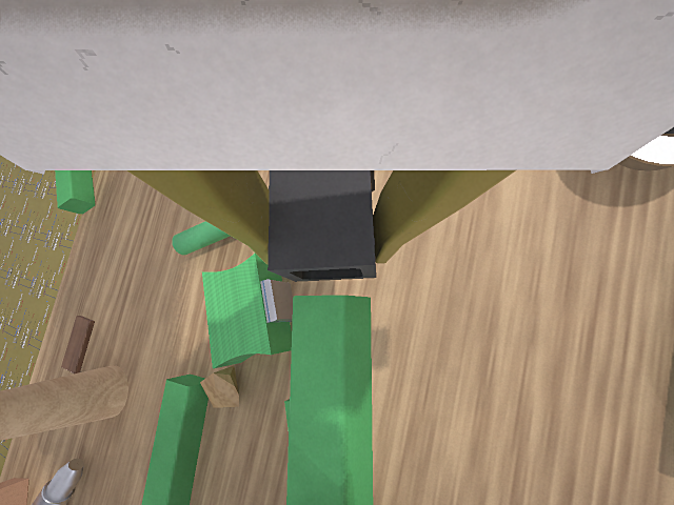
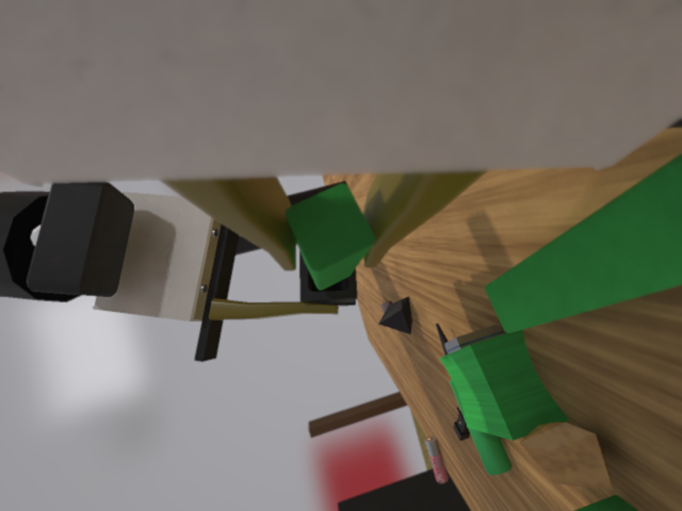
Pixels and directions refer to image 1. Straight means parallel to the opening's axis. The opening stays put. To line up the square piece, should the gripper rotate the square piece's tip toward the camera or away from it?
Rotate the tip 2° away from the camera.

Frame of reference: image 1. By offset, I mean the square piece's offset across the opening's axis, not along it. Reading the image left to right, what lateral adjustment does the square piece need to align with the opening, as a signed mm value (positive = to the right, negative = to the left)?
-1 mm

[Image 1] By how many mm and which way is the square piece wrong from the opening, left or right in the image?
1 mm right

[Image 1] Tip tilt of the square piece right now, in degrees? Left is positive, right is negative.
-2°

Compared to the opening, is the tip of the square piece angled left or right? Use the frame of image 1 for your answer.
Right.
